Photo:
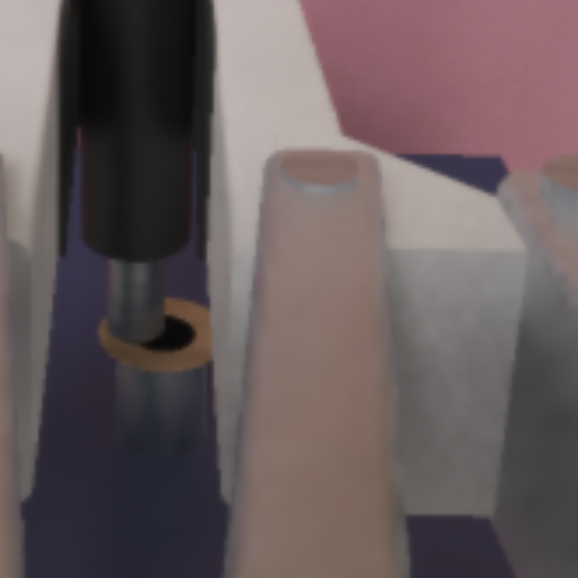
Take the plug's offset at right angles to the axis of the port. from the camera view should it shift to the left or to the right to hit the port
to the right
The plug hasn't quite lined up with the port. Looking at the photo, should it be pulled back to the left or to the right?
It should be pulled back to the right.
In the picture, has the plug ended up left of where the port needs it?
Yes
